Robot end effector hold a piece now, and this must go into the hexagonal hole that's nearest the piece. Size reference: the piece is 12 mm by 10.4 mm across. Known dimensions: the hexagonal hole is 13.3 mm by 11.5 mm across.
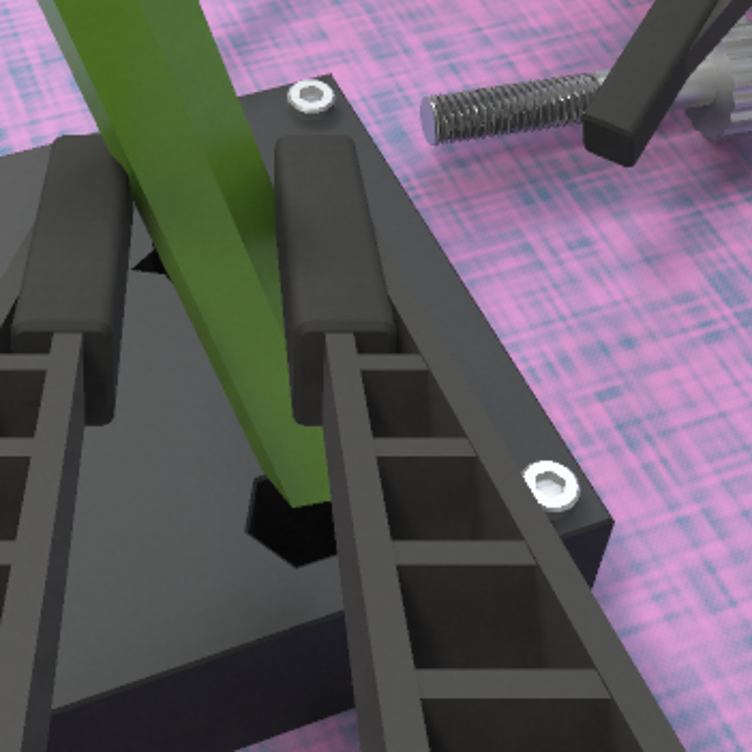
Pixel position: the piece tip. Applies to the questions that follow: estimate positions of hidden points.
[319, 459]
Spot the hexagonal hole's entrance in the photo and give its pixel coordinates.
[304, 512]
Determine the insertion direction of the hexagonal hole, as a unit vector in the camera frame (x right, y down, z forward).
[0.00, 0.71, 0.70]
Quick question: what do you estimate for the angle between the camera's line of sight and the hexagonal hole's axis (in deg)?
32
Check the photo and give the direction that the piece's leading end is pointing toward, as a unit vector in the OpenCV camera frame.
[0.31, 0.73, 0.61]
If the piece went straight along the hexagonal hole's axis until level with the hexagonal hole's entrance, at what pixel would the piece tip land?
[309, 562]
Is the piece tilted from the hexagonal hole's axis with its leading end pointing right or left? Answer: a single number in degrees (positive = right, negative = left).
19
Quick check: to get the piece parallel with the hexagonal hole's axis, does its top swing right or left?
Right
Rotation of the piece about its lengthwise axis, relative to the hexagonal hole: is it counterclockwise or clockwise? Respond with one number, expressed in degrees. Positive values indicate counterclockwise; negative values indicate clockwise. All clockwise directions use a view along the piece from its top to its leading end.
-20
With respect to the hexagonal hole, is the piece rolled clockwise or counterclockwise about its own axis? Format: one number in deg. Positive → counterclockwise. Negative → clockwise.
-20
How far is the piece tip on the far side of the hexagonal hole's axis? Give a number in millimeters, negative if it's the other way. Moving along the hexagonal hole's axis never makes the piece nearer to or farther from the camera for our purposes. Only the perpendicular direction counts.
-6
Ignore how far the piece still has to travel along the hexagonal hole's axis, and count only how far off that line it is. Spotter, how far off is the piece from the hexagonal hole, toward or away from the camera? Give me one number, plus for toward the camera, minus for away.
+6 mm
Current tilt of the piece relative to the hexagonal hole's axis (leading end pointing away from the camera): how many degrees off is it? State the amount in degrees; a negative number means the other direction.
-2
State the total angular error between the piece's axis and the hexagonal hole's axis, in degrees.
19
